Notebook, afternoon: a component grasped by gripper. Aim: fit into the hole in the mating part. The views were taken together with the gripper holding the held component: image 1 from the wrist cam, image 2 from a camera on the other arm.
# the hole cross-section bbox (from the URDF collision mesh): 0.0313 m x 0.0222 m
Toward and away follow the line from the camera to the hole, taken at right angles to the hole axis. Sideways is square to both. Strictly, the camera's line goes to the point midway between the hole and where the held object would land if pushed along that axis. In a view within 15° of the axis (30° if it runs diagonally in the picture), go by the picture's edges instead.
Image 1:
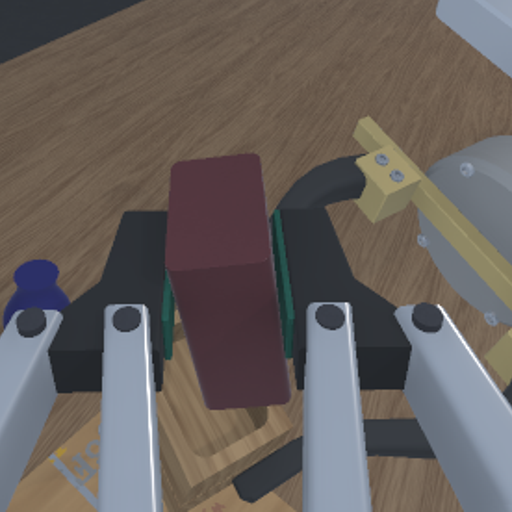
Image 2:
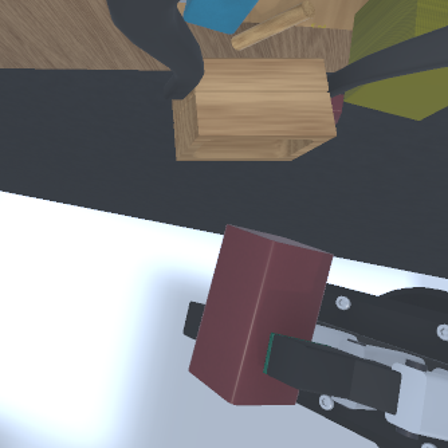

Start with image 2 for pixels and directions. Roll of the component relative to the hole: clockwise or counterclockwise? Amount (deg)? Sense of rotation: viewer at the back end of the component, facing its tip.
30.2° clockwise
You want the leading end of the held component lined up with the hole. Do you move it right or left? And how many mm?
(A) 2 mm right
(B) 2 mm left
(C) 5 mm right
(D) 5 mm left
D
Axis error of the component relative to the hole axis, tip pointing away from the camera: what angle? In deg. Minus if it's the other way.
-8.4
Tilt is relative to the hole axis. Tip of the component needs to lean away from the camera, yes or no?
Yes
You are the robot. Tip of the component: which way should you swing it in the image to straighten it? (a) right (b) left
b
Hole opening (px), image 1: (204, 379)
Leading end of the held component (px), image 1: (244, 346)
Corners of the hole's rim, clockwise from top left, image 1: (137, 340), (211, 308), (275, 419), (196, 464)
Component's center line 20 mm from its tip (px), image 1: (232, 287)
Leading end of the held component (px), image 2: (279, 239)
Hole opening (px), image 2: (249, 149)
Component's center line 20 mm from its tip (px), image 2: (261, 307)
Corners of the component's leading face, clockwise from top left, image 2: (223, 223), (283, 237), (336, 255), (274, 241)
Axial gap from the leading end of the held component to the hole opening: 27 mm
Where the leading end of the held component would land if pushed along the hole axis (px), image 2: (267, 149)
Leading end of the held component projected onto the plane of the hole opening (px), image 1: (217, 399)
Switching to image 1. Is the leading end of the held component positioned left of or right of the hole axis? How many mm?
5 mm right
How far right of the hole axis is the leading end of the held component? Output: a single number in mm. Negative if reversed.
5
